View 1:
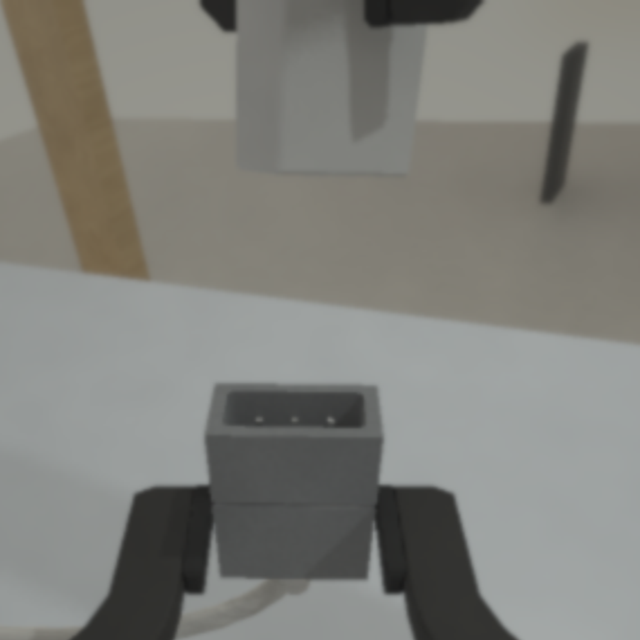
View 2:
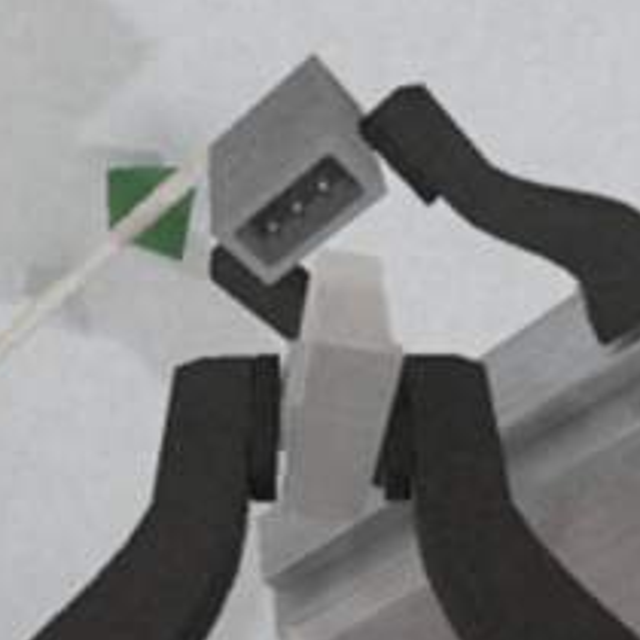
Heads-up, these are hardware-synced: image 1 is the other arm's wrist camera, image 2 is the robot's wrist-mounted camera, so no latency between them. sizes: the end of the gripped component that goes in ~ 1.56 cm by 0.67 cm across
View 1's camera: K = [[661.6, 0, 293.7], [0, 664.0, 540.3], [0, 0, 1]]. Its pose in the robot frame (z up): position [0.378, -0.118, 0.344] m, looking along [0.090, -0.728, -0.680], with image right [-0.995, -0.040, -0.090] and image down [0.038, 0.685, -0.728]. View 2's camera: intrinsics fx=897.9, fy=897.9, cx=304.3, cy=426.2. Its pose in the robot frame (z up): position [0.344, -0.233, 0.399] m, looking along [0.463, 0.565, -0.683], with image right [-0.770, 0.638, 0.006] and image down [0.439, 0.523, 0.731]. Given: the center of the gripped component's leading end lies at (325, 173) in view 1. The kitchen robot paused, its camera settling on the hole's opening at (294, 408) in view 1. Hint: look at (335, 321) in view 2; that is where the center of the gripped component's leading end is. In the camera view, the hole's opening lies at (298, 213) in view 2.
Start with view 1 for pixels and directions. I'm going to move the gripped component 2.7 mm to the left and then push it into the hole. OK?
Not yet. Tilt the gripped component's back end 3 degrees to the left and 12 degrees nearer to the camera, pivoting on its leading end. Turn it 39 degrees clockwise, as seen from its back end. Then make that move, and push it straight in.
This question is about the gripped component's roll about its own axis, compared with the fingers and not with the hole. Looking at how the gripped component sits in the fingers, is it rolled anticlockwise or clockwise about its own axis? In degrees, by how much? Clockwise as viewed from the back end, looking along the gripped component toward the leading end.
clockwise, 11 degrees
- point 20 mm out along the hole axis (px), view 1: (295, 228)
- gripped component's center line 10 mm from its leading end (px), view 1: (334, 34)
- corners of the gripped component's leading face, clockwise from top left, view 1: (232, 168), (362, 171), (411, 177), (278, 175)
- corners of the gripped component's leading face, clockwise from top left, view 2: (316, 245), (383, 256), (352, 390), (290, 380)
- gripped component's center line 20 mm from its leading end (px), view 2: (337, 427)
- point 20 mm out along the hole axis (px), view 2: (313, 310)
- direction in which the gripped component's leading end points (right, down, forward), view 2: [0.02, -0.55, 0.84]
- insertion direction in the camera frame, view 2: [-0.08, -0.70, 0.71]
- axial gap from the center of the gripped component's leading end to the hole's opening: 24.7 mm
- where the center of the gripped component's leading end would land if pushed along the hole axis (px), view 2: (313, 198)
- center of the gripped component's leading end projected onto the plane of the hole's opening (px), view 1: (318, 407)
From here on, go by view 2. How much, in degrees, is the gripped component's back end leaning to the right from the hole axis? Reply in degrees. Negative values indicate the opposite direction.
-4
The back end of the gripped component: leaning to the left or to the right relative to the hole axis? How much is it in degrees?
left, 4 degrees
